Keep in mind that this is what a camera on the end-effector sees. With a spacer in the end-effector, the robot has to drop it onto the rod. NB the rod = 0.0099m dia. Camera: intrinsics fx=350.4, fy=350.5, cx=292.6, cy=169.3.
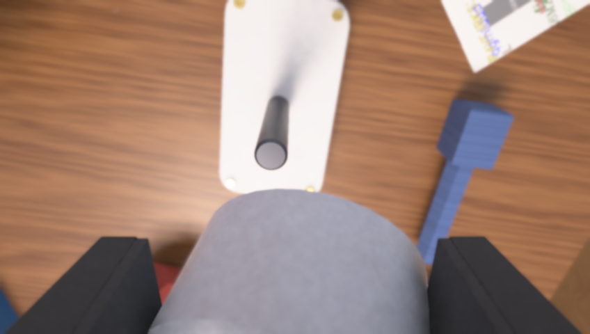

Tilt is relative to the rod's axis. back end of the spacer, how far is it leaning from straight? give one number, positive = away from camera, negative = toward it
+18°

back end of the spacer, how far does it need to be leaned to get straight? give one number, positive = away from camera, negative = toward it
-18°

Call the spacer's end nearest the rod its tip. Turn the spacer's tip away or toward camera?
away

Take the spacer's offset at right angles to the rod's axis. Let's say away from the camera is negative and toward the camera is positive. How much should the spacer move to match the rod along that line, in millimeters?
-2 mm

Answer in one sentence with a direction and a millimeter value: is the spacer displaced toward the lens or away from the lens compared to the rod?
It is displaced 2 mm toward the lens.

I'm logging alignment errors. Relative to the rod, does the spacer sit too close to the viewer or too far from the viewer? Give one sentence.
It sits too close to the viewer.

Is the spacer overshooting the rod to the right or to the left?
right

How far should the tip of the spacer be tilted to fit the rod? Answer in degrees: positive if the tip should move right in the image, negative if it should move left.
-13°
